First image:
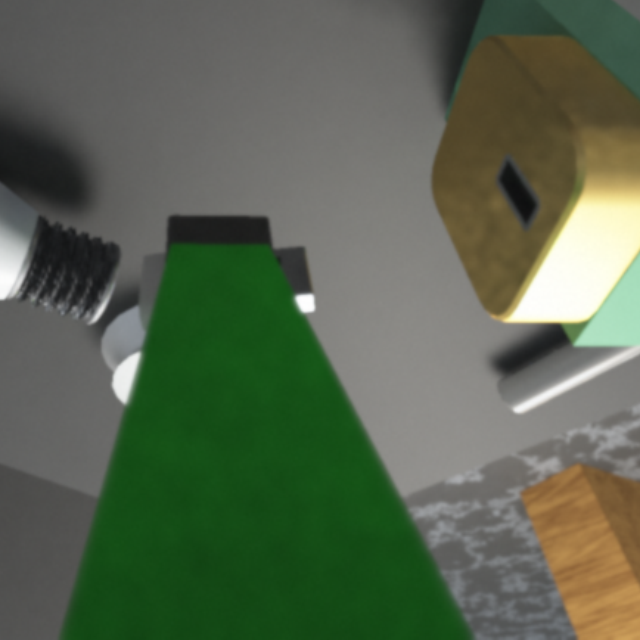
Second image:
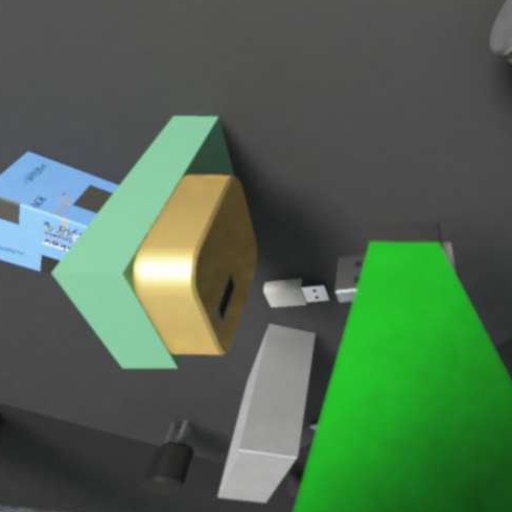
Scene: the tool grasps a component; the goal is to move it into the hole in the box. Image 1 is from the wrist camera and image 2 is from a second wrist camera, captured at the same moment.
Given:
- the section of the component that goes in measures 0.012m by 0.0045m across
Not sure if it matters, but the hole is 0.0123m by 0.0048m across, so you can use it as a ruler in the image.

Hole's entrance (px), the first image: (517, 191)
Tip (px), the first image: (309, 277)
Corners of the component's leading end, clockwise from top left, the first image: (305, 245), (314, 294), (314, 311), (305, 261)
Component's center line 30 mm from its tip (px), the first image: (147, 291)
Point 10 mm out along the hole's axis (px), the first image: (459, 190)
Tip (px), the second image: (338, 279)
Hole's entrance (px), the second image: (226, 297)
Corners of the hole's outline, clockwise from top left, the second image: (230, 276), (233, 286), (222, 319), (218, 309)
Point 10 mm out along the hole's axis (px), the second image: (260, 297)
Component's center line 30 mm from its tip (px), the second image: (452, 267)
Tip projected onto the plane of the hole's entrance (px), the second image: (206, 278)
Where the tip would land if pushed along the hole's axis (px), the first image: (498, 278)

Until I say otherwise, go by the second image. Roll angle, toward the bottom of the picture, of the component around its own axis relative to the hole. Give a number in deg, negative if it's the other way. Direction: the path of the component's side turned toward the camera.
0

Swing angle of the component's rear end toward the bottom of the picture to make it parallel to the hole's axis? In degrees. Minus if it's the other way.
+6

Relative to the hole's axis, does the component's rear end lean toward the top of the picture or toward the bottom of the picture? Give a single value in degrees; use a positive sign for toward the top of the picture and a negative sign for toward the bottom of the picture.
+6

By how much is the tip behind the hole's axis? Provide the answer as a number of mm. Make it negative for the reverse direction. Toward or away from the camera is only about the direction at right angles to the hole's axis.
-16.1

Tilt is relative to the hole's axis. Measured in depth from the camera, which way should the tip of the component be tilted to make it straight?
Toward the camera

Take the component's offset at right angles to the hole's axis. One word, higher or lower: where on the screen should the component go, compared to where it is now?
lower

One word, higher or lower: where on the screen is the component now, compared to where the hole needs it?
higher
